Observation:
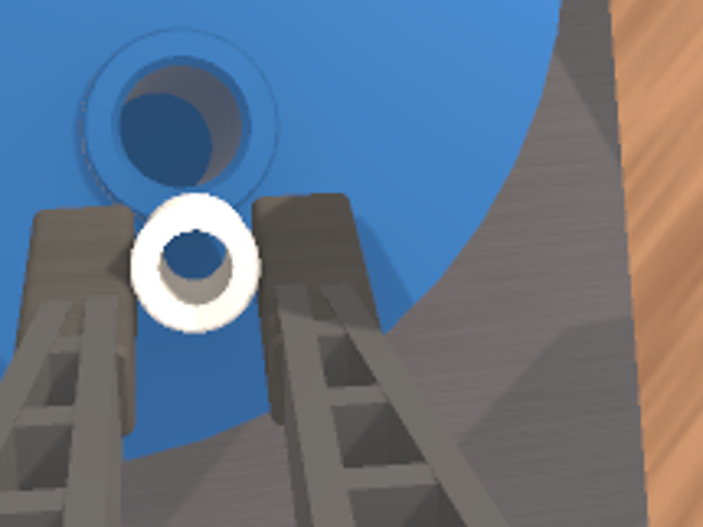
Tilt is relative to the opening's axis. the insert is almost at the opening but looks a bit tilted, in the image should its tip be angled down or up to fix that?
its tip should be angled down.
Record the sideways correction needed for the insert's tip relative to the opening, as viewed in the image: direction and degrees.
Left, 6°
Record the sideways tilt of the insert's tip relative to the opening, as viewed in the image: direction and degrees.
Right, 6°
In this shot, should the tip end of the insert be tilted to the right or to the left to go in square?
It should be tilted to the left.
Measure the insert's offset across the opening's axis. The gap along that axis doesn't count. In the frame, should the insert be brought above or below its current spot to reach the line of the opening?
Above
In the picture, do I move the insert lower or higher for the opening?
Move it higher in the picture.
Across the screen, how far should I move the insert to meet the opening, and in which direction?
1.3 mm to the left
